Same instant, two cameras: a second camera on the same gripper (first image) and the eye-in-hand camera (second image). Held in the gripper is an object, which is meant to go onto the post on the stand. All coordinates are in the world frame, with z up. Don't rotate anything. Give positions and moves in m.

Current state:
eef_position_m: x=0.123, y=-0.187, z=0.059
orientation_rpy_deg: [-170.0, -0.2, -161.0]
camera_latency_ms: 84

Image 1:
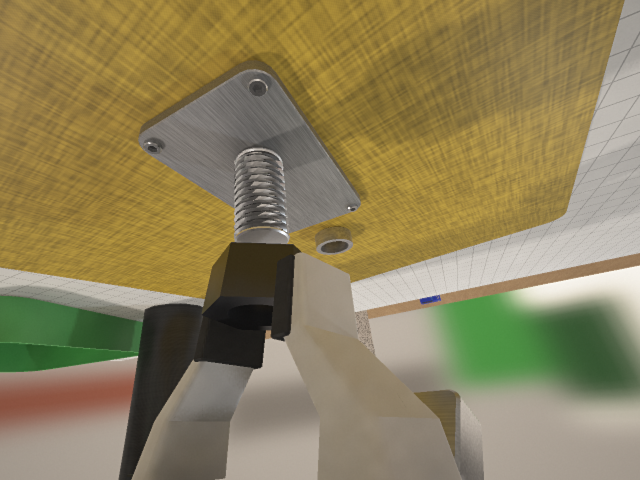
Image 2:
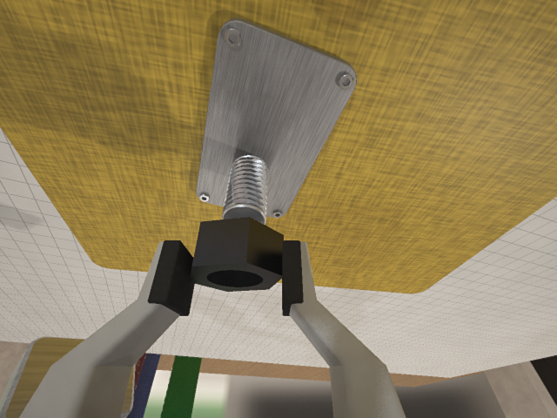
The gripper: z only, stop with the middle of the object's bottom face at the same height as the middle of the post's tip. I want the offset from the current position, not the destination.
x=0.000, y=0.000, z=-0.010

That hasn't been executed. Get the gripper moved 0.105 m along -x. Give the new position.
x=0.018, y=-0.187, z=0.059

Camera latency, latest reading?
84 ms
